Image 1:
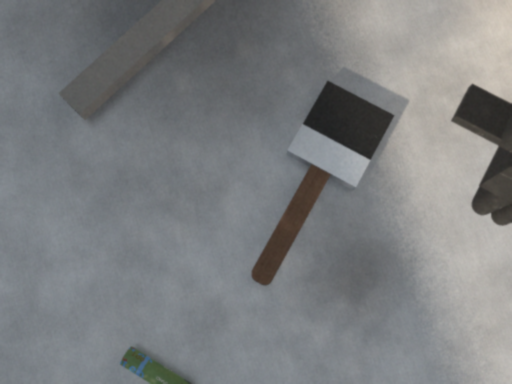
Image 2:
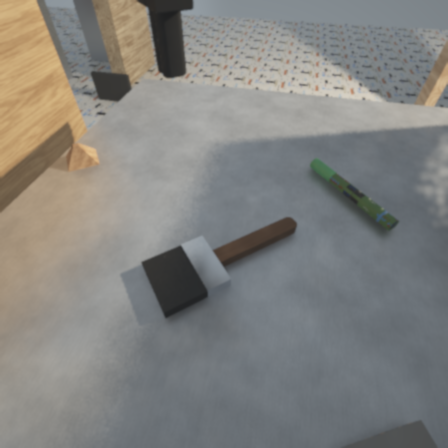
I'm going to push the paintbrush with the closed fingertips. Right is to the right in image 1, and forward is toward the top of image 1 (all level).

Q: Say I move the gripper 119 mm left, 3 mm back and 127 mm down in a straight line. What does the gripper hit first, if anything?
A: Nothing
